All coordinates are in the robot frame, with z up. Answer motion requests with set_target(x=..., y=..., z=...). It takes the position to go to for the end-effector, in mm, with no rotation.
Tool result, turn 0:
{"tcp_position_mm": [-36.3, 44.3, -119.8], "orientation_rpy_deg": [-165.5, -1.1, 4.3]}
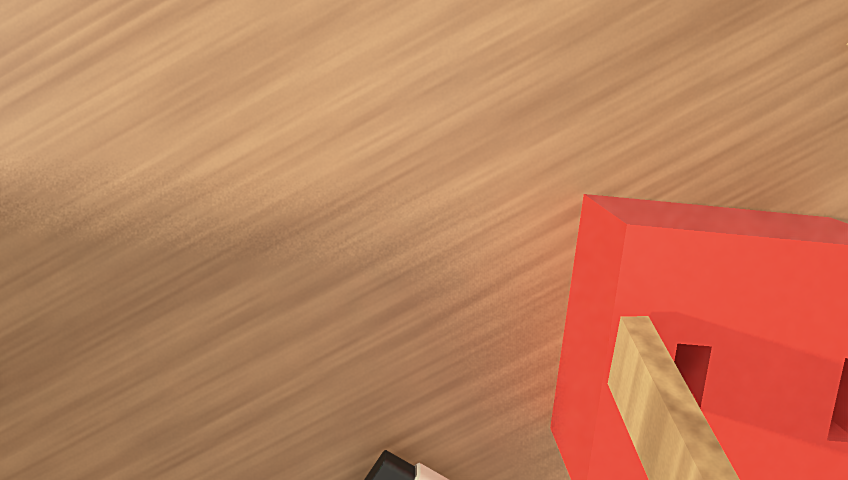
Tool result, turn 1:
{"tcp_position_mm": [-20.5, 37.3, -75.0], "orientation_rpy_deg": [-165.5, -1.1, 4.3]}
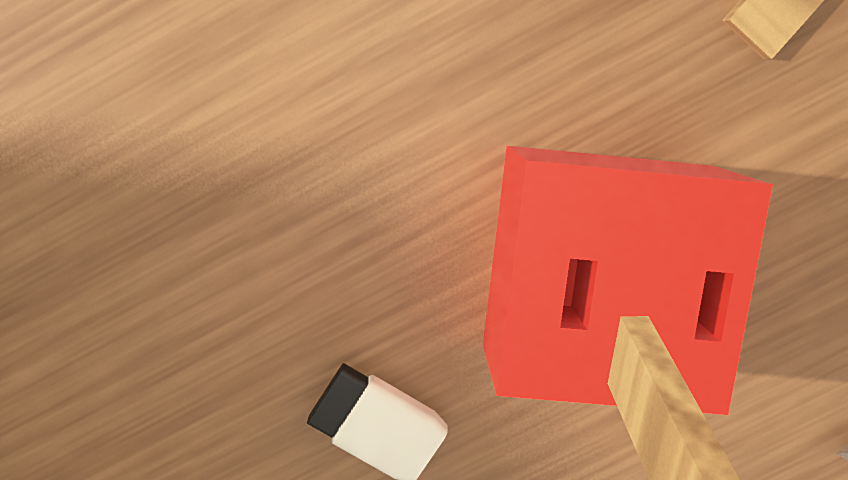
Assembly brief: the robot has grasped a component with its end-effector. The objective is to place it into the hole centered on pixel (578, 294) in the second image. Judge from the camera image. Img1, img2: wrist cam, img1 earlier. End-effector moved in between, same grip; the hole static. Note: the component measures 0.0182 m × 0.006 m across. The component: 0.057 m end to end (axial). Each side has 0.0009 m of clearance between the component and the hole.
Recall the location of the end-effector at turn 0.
[-36.3, 44.3, -119.8]
